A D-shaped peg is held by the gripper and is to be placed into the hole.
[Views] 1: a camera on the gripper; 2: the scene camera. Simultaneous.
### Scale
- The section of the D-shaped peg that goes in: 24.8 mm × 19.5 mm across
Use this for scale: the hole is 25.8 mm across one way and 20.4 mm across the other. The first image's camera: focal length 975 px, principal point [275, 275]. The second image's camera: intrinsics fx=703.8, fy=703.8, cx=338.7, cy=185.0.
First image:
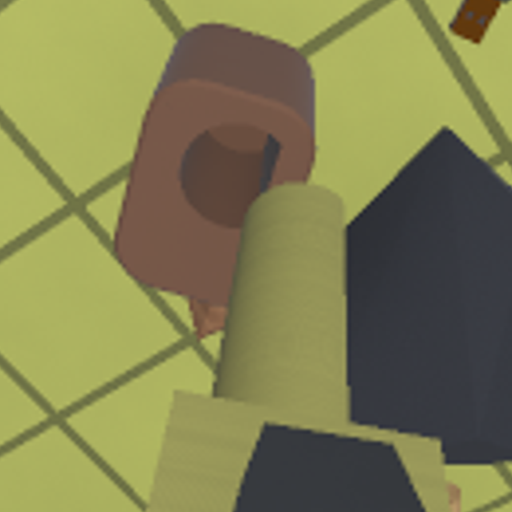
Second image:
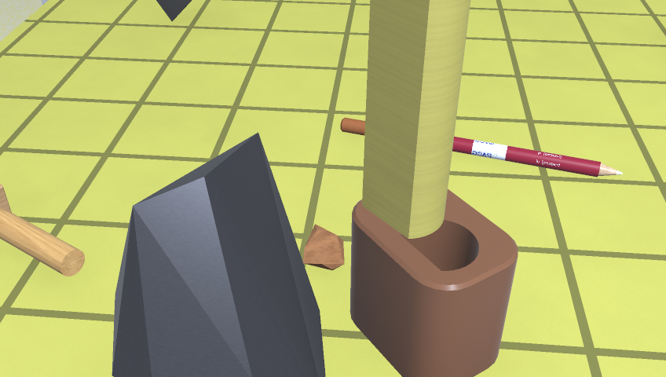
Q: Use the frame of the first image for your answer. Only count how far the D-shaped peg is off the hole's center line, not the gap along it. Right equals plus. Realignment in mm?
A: -14.9 mm

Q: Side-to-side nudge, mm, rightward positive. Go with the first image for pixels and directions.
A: -14.9 mm

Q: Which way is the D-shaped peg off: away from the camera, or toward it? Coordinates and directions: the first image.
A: away

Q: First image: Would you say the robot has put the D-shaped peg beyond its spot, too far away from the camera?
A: Yes

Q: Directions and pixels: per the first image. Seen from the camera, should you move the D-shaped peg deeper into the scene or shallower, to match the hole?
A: Shallower

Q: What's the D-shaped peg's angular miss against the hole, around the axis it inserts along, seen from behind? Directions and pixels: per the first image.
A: 6 degrees counterclockwise

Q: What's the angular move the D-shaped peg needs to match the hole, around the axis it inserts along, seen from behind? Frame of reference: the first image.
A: 6 degrees clockwise
